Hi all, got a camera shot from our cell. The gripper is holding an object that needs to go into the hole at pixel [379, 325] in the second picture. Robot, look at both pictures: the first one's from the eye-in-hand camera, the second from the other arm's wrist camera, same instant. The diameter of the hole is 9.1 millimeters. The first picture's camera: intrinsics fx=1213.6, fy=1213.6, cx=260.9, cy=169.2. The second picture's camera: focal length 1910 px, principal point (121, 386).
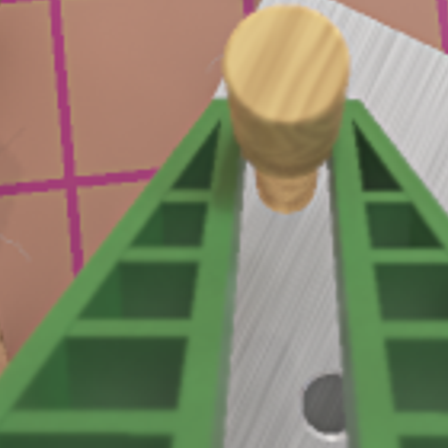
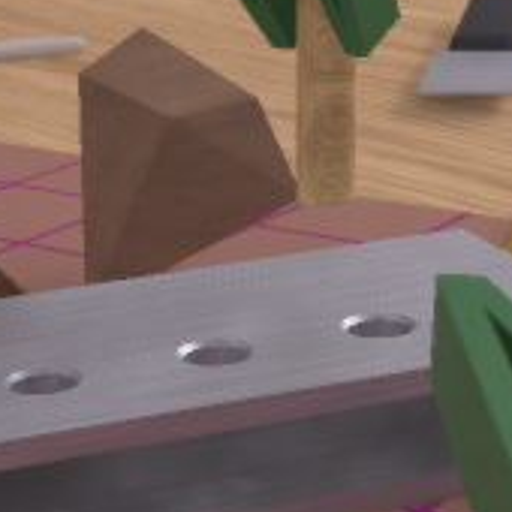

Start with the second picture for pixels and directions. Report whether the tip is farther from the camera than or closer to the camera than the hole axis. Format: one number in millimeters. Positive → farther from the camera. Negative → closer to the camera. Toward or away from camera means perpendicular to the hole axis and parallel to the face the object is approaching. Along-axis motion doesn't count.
18.9
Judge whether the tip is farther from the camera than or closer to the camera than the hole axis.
farther
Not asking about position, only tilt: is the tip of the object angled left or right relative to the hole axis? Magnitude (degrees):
1° left
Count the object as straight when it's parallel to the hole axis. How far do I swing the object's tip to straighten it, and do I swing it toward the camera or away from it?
4°, away from the camera
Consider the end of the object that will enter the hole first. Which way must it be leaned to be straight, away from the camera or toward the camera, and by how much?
Away from the camera, 4°
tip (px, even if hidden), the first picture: (286, 184)
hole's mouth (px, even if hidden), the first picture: (401, 258)
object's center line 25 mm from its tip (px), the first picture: (286, 146)
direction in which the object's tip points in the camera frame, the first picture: [0.02, 0.20, 0.98]
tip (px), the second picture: (325, 200)
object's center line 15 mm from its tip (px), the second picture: (325, 98)
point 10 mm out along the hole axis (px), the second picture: (378, 256)
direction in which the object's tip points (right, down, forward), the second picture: [0.03, 0.96, 0.29]
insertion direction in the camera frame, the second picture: [0.06, 0.93, 0.36]
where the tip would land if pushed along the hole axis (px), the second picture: (326, 284)
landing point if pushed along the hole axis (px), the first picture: (284, 194)
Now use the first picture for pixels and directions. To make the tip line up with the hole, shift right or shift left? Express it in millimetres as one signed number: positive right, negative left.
17.8
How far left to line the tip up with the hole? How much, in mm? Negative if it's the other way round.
-17.8
